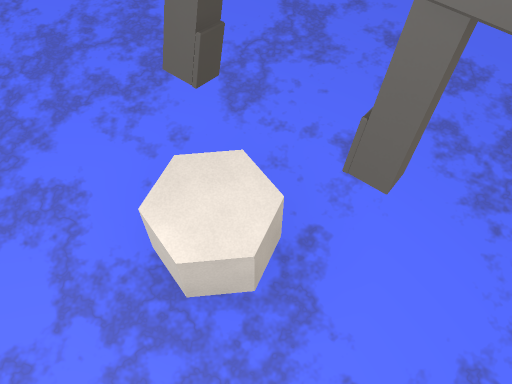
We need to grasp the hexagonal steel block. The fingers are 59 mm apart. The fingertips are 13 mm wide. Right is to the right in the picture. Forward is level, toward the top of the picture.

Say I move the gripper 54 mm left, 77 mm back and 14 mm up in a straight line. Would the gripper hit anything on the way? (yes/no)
no
